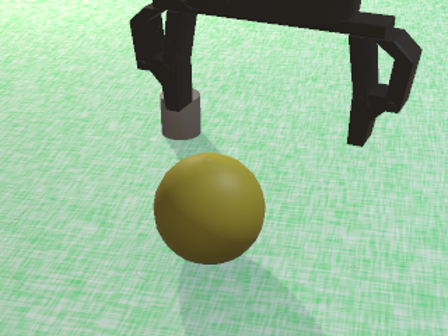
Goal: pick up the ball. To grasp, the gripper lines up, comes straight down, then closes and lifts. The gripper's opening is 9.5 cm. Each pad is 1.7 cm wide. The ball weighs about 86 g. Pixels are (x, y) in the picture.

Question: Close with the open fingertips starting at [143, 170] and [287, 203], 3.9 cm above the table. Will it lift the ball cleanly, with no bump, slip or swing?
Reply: Yes
